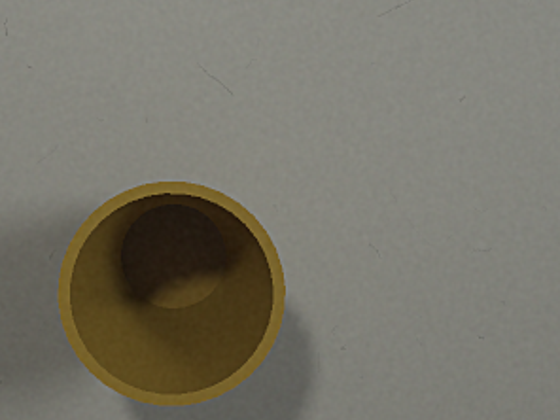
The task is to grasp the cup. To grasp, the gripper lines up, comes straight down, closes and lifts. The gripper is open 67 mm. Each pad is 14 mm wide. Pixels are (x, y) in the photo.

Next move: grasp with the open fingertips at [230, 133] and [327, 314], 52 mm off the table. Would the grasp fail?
Yes.
